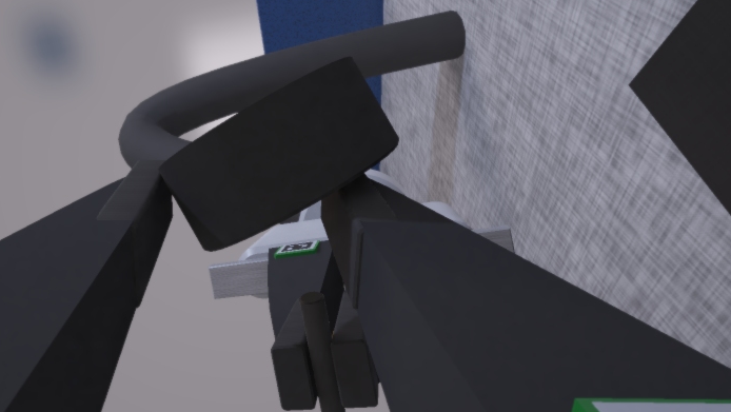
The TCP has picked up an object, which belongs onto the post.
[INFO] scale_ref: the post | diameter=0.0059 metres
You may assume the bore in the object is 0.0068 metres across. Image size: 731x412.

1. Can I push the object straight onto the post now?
No. Tilt the object's back end 19° to the right and 9° toward the viewer, pivoting on its leading end. Shift the object 1.9 mm to the left and 2.2 mm toward the viewer. Then guide it straight on.
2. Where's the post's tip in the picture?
(311, 296)
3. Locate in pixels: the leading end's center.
(300, 195)
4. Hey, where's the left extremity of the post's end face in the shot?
(298, 298)
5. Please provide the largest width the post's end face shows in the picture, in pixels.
25 px
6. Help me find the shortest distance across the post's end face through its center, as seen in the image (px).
12 px
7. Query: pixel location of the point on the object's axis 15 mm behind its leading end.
(267, 139)
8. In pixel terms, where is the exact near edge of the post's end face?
(312, 302)
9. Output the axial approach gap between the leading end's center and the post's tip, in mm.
23.9 mm
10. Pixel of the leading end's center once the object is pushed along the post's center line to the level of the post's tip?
(318, 291)
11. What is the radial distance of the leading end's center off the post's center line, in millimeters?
2.8 mm
